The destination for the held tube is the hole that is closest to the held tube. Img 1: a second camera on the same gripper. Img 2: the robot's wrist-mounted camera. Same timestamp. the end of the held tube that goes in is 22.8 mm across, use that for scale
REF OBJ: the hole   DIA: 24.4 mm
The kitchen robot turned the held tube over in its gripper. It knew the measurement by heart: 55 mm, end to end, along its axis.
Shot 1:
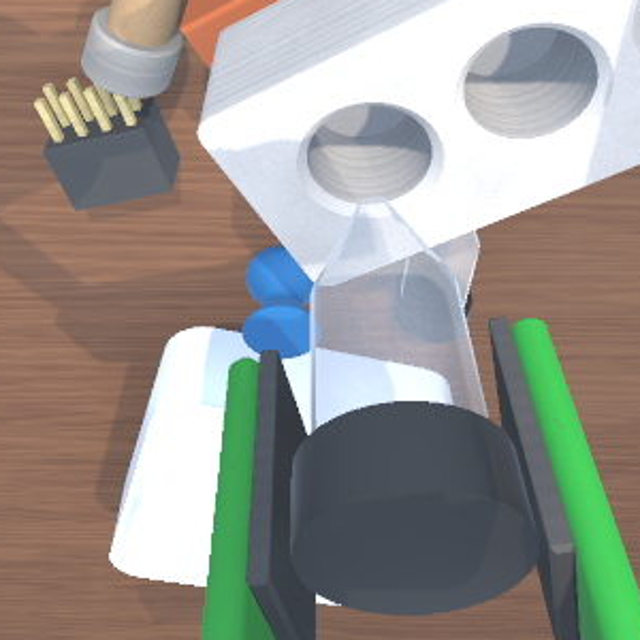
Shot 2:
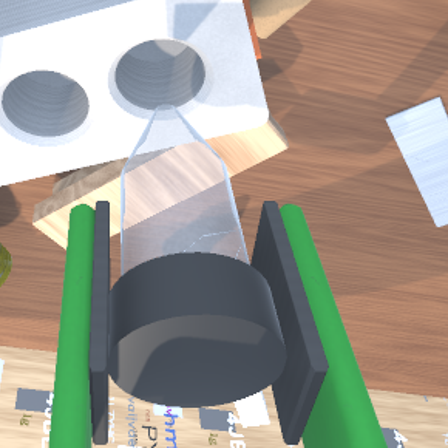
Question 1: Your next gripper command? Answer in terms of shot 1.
It's lined up and straight, so slide it straight in.

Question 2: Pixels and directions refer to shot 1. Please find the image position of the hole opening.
(370, 163)

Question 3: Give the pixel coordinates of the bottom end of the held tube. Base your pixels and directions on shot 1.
(373, 207)

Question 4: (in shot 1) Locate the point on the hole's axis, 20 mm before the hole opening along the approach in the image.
(379, 239)

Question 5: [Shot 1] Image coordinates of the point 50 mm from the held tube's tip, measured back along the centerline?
(408, 505)

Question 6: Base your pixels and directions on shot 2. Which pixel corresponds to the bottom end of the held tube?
(165, 112)

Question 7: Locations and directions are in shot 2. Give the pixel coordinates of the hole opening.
(160, 81)

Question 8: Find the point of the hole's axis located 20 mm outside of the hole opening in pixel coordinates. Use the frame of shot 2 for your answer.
(166, 136)

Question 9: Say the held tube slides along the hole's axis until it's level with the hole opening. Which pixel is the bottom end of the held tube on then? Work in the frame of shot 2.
(162, 81)

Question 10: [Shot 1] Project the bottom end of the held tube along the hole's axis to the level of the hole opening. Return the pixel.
(368, 163)

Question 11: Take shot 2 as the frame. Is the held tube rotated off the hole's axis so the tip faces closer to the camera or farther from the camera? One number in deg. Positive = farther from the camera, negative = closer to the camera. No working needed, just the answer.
0
